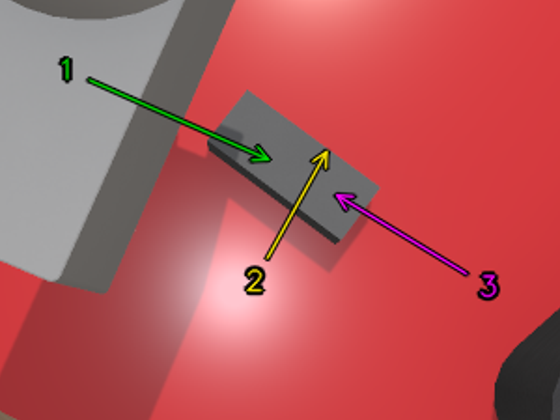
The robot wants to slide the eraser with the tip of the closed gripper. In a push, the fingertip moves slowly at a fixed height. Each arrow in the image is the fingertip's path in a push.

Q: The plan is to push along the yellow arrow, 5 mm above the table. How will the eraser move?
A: It slides, and turns counterclockwise by about 40° (seen from above).
